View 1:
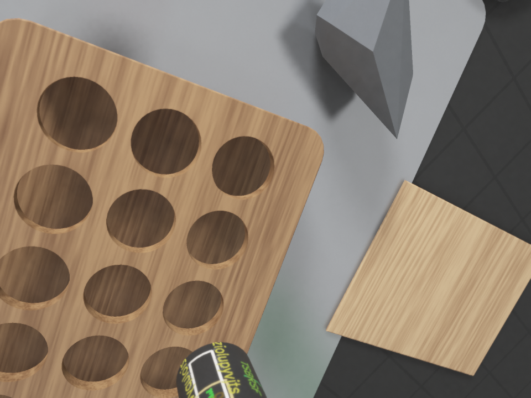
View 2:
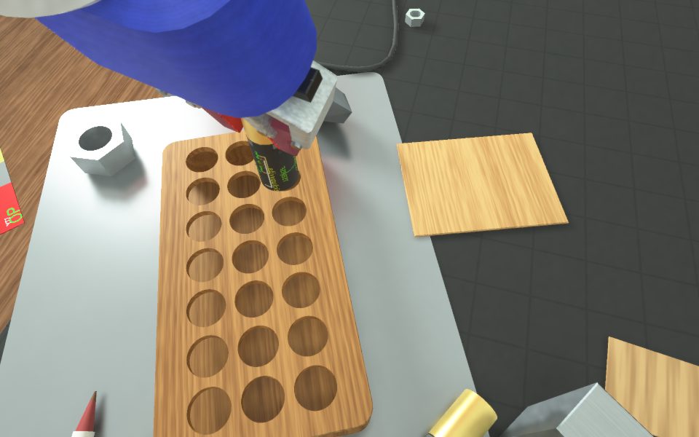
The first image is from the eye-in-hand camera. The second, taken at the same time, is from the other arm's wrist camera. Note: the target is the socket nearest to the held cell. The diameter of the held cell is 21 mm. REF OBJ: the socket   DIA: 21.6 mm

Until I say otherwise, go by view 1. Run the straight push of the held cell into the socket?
Yes. It's lined up and straight, so slide it straight in.
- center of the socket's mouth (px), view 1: (193, 308)
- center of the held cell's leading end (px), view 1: (214, 374)
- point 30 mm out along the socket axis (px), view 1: (209, 359)
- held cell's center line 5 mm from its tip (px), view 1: (218, 386)
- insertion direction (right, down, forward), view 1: [-0.30, -0.28, 0.91]
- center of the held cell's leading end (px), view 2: (279, 175)
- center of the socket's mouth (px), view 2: (289, 211)
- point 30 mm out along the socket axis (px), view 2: (282, 183)
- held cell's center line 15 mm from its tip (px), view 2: (275, 158)
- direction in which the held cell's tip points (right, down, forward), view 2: [0.01, 0.50, 0.86]
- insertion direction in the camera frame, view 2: [0.01, 0.51, 0.86]
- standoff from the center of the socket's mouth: 37 mm
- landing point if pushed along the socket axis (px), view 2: (288, 211)
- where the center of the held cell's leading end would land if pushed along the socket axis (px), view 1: (193, 308)
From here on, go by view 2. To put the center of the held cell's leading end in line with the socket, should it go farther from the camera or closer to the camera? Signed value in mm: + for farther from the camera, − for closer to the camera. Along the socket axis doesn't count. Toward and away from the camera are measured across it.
0
